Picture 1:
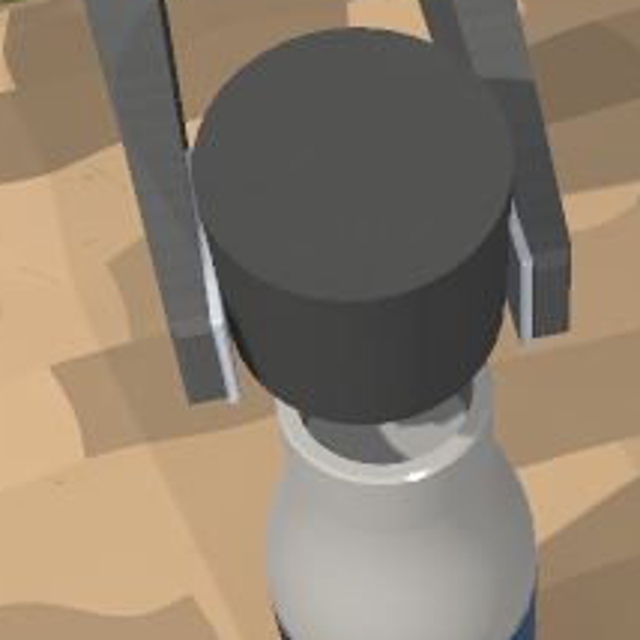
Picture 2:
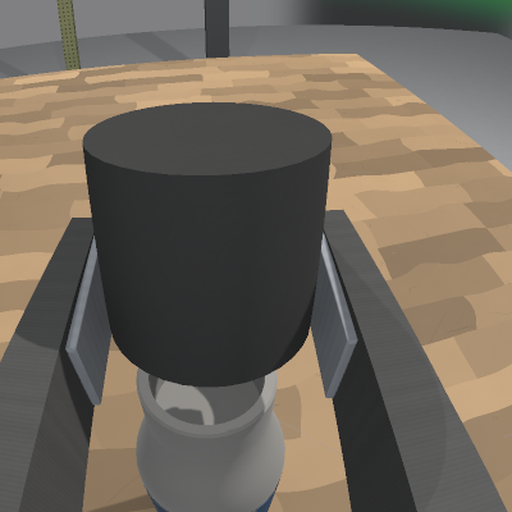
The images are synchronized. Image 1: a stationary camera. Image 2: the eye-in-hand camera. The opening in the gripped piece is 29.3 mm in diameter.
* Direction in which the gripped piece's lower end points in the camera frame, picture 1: [0.02, 0.47, 0.88]
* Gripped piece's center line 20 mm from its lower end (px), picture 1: (358, 215)
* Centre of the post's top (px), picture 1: (384, 387)
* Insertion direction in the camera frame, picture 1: [0.05, 0.61, 0.79]
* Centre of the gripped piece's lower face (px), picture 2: (210, 313)
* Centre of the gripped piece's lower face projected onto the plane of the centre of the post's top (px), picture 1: (376, 388)
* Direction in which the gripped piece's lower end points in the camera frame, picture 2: [0.02, 0.93, 0.36]
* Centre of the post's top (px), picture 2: (206, 374)
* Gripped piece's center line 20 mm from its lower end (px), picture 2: (208, 207)

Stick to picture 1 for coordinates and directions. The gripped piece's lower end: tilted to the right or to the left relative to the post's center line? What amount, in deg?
Left, 0.3°

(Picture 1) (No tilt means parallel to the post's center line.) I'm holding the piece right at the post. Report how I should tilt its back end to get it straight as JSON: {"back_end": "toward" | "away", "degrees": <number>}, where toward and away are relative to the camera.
{"back_end": "away", "degrees": 9.7}

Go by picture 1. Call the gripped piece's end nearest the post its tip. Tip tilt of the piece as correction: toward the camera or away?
As correction, the tip should be tilted 9.7° toward the camera.
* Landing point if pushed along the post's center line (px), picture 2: (212, 374)
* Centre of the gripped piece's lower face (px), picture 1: (366, 297)
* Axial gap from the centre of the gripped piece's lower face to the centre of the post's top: 20 mm

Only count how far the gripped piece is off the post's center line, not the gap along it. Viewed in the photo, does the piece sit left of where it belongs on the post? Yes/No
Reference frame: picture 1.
Yes

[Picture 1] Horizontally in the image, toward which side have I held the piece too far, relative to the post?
The left.
